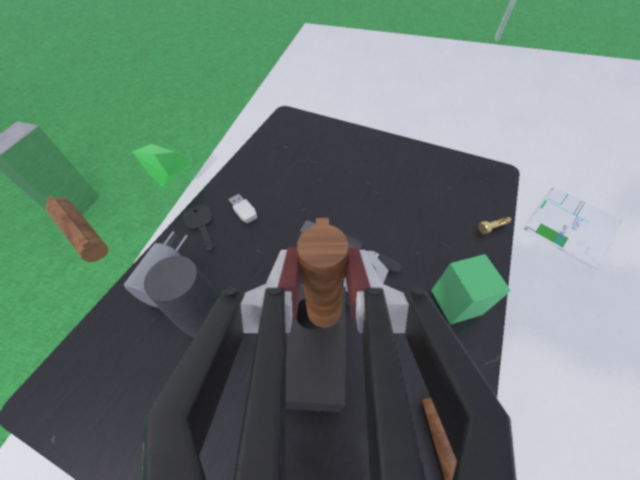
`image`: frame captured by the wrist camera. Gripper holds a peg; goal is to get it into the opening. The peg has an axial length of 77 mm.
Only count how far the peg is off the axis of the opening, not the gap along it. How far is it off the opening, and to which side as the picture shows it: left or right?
7.8 mm to the right

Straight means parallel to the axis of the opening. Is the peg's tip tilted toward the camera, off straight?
No.

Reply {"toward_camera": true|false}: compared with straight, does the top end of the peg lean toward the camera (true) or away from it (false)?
{"toward_camera": true}

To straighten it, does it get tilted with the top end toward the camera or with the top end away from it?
Top away

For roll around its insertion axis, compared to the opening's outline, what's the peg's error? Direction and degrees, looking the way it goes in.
Counterclockwise 3°

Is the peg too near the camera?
Yes

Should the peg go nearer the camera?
No

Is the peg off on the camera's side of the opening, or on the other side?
the camera's side
